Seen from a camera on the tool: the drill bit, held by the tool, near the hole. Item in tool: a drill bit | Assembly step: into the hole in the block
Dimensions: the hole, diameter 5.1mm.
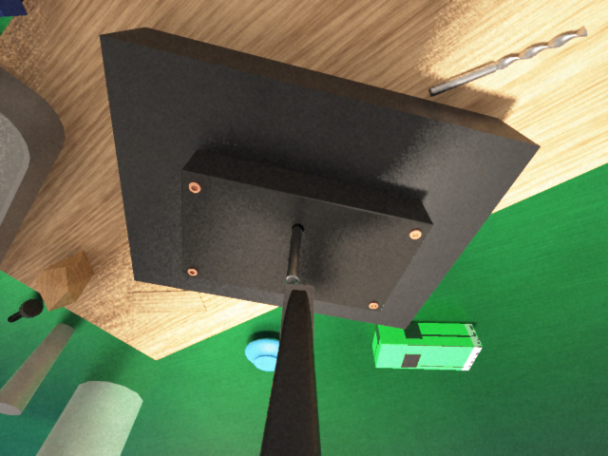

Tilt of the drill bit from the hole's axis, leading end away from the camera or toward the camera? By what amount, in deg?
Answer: 0°
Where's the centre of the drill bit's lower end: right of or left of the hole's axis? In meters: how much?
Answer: 0.000 m
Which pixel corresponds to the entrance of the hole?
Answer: [297, 228]
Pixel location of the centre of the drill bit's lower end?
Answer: [296, 230]
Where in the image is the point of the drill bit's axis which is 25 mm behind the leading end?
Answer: [292, 274]
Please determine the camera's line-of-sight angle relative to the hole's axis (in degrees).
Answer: 38°
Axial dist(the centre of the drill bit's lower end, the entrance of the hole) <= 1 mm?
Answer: yes
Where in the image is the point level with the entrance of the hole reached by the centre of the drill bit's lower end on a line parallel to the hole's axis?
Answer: [296, 229]
